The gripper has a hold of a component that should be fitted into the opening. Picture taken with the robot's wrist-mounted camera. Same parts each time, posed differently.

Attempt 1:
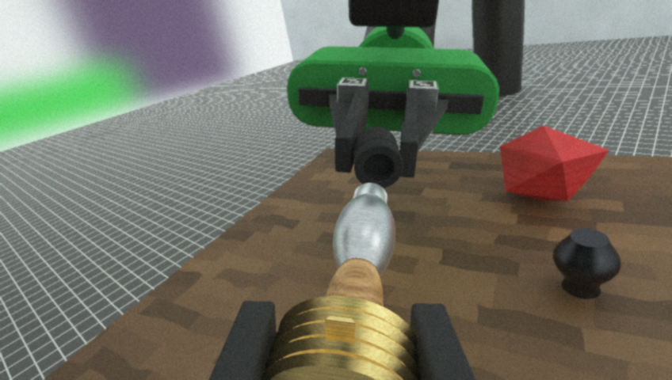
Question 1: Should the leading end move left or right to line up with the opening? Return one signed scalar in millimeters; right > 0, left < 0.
4.7

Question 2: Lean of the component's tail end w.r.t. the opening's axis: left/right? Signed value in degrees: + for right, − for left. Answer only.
-8

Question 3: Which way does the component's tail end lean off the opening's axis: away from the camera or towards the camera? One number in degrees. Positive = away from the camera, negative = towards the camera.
1

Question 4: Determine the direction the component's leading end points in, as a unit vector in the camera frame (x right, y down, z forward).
[0.16, -0.52, 0.84]

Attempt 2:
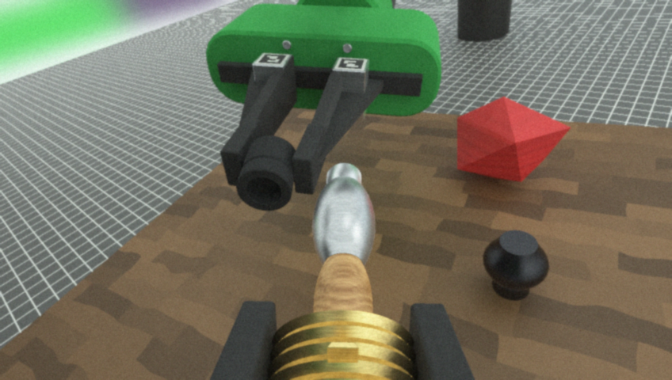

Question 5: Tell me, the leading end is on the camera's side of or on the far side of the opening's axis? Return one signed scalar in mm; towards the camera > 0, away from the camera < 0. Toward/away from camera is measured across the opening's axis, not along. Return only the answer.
12.4

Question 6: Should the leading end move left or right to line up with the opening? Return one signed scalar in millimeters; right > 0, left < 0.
-27.6

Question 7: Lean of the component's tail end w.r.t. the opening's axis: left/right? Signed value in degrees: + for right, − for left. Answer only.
0

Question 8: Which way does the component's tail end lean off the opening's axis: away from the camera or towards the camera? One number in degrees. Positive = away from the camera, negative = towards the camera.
0

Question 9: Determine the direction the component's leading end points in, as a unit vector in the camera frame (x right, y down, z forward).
[0.02, -0.65, 0.76]

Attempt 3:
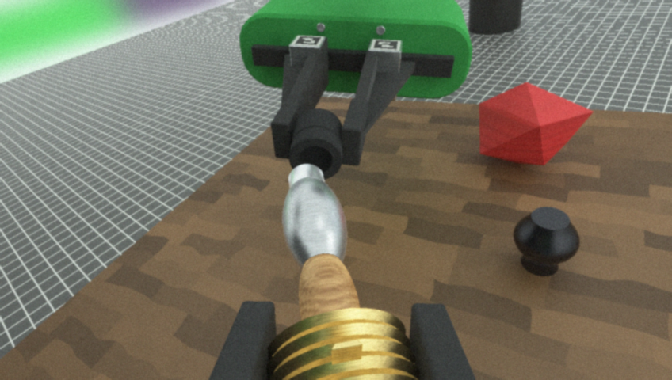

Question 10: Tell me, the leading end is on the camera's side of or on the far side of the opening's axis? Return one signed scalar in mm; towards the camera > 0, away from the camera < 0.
1.8

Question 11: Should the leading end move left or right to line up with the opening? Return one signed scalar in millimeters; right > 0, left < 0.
2.8

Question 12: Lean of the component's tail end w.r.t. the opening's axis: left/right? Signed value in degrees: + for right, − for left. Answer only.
11

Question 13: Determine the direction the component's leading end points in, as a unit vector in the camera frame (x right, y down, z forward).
[-0.17, -0.64, 0.75]

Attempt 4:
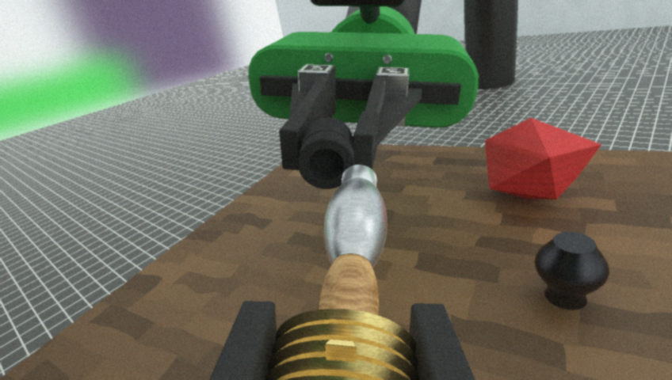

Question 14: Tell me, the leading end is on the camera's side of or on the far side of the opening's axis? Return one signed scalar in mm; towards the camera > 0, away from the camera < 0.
-2.6

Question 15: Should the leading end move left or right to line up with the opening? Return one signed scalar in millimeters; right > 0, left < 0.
-12.0

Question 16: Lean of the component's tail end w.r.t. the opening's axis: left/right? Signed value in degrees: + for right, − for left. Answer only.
-4

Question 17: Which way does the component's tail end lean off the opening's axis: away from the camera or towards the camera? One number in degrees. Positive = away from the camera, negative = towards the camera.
9

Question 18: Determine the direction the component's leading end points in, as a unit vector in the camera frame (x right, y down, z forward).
[0.10, -0.64, 0.76]

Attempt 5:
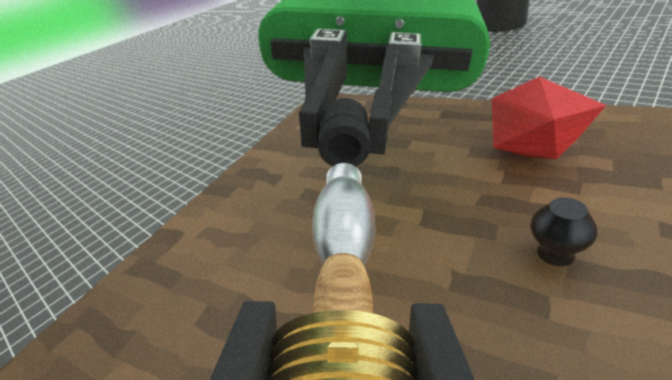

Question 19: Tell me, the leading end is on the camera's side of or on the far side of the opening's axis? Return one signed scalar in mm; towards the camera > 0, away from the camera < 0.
0.0

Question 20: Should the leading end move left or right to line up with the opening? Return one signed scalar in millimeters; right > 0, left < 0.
0.0

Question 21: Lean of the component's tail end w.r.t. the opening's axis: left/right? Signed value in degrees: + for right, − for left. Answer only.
0

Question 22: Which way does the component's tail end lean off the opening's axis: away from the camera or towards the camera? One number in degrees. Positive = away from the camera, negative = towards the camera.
0

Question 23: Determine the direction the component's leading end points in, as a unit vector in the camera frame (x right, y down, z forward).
[0.02, -0.65, 0.76]

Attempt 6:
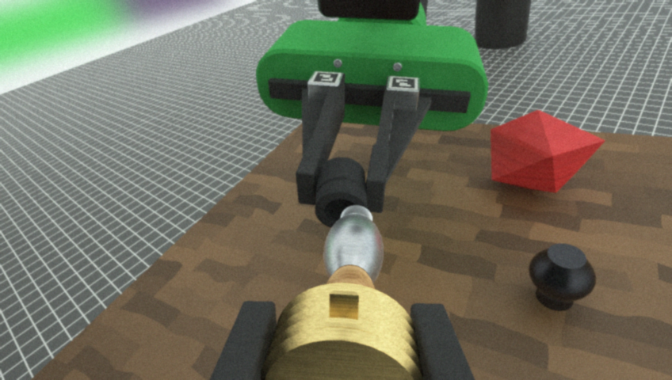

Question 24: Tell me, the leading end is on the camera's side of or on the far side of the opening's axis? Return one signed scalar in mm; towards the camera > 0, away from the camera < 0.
-0.4

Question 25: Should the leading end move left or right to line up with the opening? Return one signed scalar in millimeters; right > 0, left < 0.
-5.9

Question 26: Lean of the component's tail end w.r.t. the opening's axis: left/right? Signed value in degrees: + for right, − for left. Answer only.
-4

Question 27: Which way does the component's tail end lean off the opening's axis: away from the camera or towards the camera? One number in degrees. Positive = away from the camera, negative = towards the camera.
-19

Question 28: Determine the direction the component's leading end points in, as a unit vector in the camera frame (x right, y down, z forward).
[0.09, -0.37, 0.92]

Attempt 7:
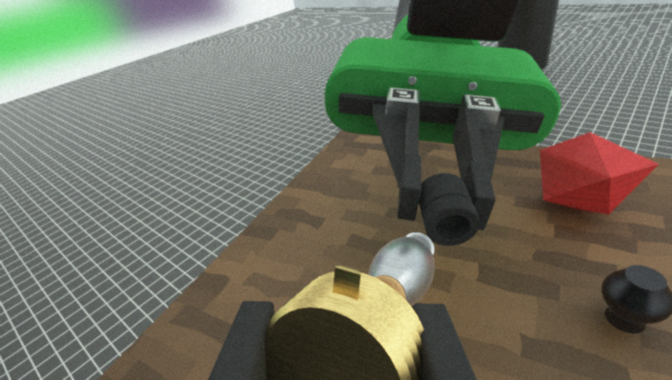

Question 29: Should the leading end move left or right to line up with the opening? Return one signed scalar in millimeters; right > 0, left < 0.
14.3

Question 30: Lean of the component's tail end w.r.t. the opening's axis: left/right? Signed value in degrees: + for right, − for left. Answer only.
-14

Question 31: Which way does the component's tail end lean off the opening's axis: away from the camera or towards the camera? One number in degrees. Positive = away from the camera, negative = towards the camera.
-32

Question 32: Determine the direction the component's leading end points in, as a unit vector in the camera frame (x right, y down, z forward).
[0.42, -0.19, 0.89]

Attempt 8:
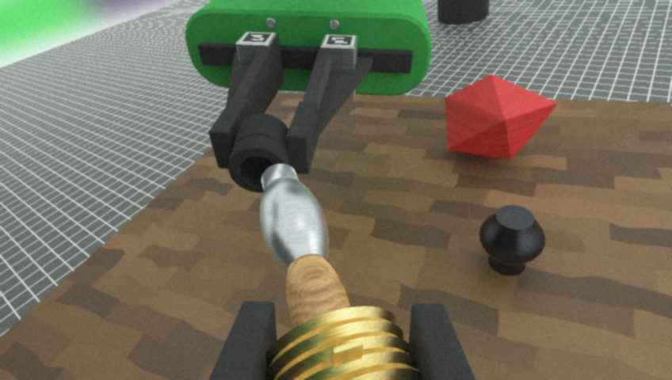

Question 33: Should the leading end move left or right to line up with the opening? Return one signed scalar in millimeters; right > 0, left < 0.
-7.2

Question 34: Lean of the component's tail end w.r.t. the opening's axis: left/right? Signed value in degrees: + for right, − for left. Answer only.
15

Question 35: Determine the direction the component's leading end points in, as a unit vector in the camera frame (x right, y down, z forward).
[-0.30, -0.64, 0.70]
